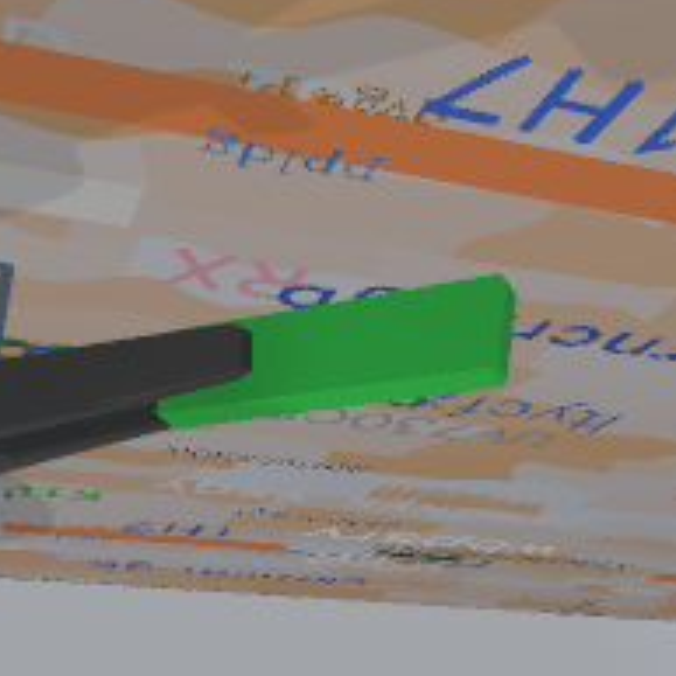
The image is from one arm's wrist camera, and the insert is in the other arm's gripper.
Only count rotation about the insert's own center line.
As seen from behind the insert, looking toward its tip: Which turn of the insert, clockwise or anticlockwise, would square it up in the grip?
clockwise
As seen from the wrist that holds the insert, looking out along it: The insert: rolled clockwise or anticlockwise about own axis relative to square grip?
anticlockwise
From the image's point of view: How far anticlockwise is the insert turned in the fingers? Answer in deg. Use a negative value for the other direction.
-12.2
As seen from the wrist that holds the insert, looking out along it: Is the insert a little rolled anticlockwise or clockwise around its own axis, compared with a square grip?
anticlockwise
